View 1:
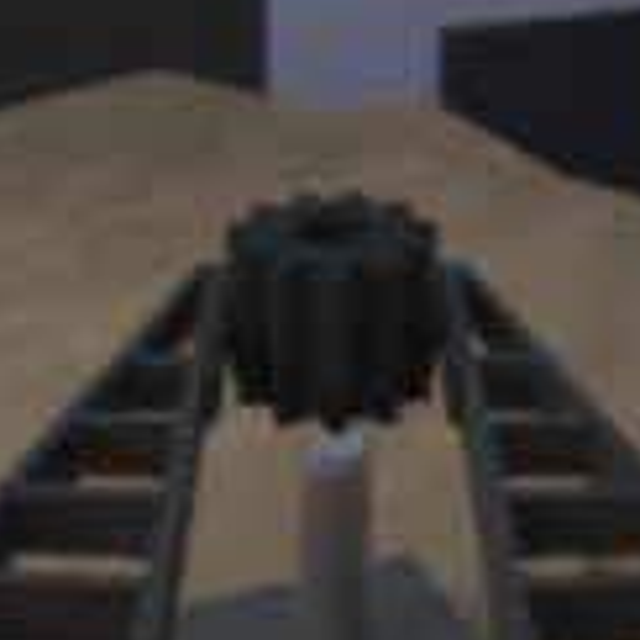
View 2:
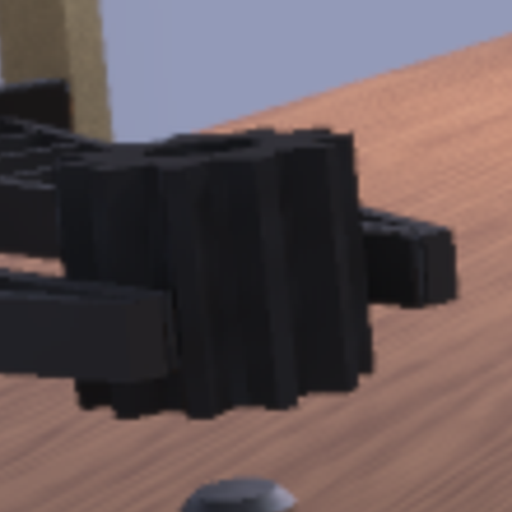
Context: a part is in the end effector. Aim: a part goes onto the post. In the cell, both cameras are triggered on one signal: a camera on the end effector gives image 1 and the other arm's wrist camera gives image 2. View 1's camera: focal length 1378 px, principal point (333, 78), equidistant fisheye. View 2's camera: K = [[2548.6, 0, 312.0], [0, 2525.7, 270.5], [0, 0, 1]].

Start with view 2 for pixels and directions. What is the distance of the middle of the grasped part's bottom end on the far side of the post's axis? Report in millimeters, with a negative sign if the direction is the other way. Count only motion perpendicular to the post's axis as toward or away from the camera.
0
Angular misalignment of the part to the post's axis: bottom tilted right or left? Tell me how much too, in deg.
0°
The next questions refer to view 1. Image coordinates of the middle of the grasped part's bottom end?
(333, 382)
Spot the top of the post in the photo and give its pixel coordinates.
(334, 445)
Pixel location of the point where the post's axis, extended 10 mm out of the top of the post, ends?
(334, 382)
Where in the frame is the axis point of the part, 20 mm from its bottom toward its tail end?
(332, 248)
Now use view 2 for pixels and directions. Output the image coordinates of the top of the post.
(235, 489)
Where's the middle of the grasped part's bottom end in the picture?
(226, 385)
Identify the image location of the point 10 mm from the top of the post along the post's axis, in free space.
(225, 386)
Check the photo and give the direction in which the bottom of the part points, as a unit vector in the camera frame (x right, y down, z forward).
[0.09, 0.98, 0.16]
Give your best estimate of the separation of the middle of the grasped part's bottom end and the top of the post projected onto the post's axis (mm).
10 mm
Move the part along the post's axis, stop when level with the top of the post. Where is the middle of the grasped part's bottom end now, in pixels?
(235, 488)
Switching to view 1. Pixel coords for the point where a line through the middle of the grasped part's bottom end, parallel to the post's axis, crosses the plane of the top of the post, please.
(333, 445)
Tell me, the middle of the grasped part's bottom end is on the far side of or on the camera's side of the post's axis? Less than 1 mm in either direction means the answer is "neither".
neither
